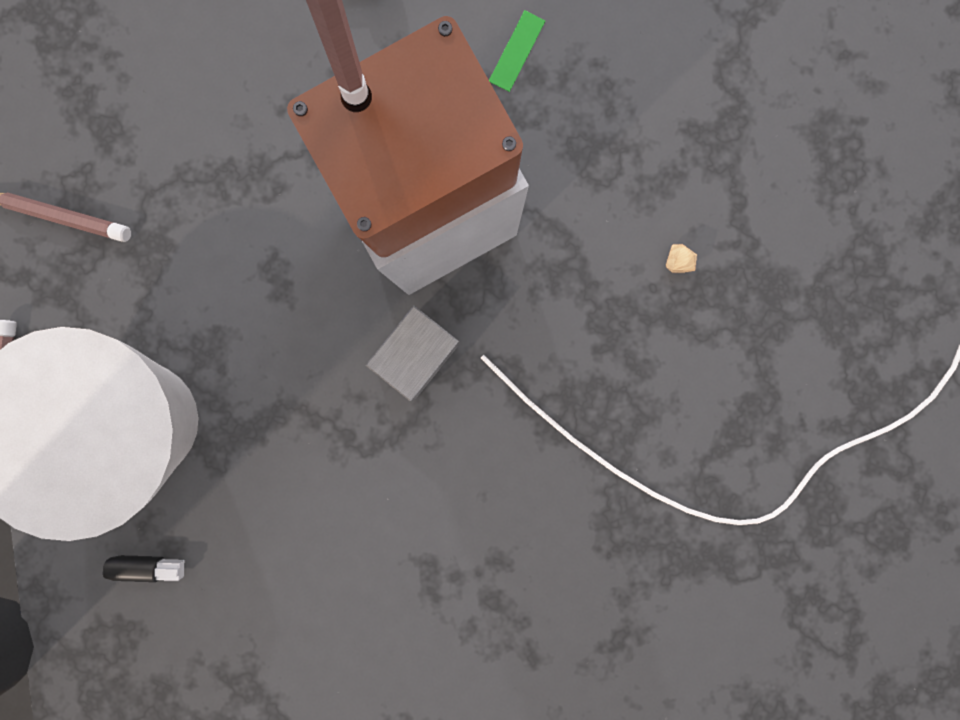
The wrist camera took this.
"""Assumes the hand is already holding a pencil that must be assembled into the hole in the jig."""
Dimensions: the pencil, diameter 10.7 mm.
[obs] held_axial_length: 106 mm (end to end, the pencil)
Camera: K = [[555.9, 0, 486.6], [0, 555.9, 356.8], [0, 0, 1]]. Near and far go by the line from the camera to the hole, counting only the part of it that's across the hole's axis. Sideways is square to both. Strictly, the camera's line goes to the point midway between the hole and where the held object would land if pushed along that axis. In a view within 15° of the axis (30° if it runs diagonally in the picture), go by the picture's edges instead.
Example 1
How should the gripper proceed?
Tilt the pencil's back end 4° left, pivoting on its lower end. Move the pencil 2 mm closer to the camera. Then guide it straight in.
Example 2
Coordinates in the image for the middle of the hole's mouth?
(356,96)
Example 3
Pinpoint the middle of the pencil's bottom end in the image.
(354,92)
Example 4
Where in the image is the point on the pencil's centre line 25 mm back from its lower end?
(343,59)
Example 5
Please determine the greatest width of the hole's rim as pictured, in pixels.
32
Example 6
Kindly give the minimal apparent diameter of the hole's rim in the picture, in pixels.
31
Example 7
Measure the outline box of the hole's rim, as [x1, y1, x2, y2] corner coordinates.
[340, 80, 372, 112]
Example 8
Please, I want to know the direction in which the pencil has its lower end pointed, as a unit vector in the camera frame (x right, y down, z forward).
[-0.08, 0.01, 1.00]
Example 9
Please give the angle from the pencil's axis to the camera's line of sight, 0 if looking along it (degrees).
27
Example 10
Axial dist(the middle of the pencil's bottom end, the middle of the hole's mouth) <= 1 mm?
Yes
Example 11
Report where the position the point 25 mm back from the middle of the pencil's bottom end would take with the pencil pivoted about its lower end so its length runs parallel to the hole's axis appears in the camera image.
(338,60)
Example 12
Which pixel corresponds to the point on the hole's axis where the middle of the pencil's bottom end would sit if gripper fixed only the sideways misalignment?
(356,96)
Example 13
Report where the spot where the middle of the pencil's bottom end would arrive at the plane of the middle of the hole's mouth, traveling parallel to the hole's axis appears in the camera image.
(355,93)
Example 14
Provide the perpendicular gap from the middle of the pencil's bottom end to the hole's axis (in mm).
2
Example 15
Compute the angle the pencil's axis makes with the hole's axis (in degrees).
4
